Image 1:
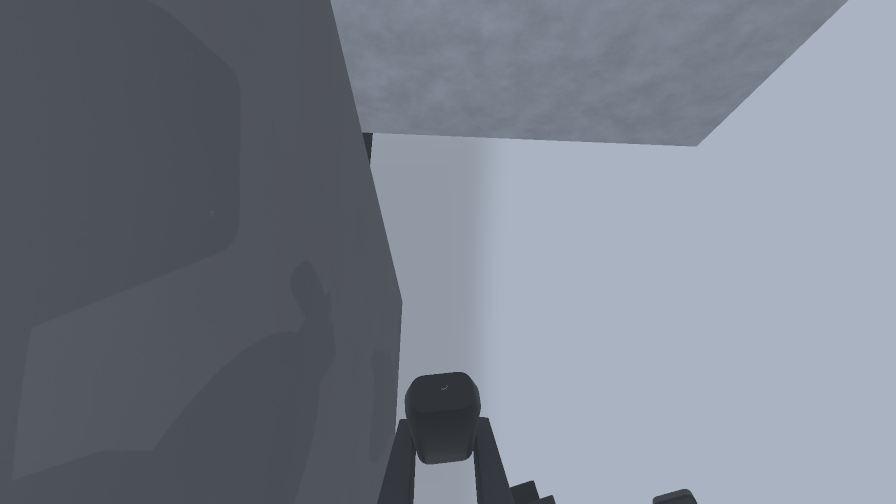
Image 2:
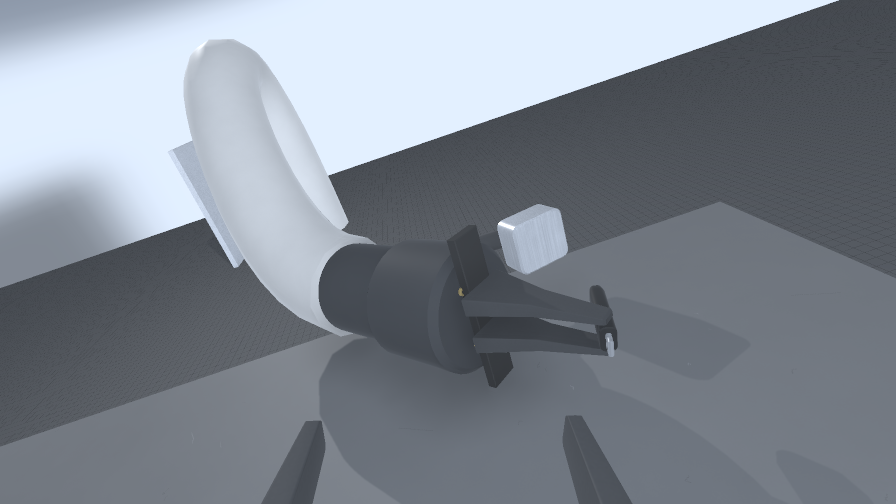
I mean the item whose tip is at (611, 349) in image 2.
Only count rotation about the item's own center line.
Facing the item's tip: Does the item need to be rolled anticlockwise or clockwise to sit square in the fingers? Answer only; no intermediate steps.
Anticlockwise
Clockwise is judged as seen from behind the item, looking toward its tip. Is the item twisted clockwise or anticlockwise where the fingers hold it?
Anticlockwise
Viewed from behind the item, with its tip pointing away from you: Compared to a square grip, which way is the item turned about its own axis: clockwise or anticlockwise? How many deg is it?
4.9° anticlockwise
